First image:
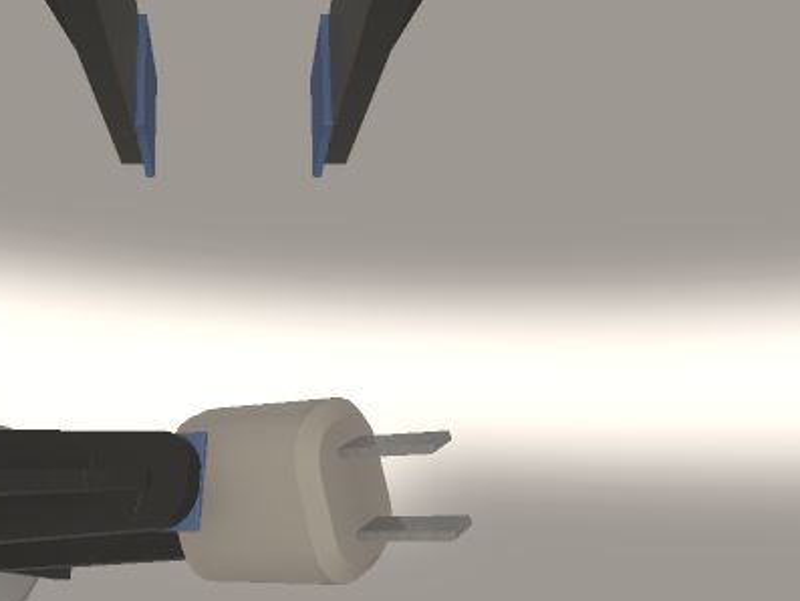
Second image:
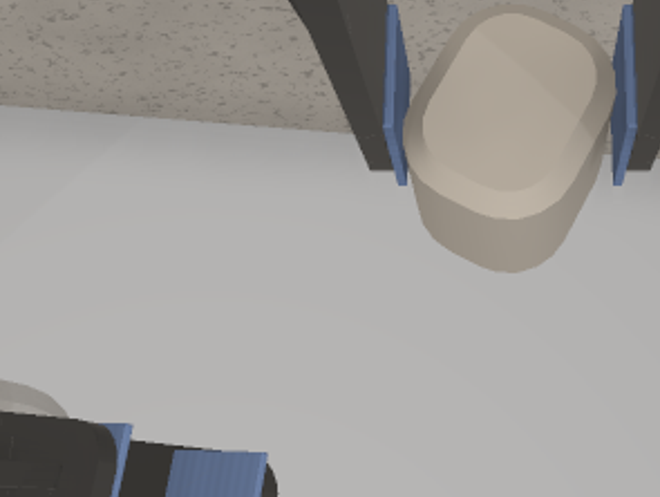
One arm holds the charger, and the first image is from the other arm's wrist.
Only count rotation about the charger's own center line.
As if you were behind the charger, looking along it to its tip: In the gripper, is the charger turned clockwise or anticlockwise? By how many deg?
clockwise, 28 deg
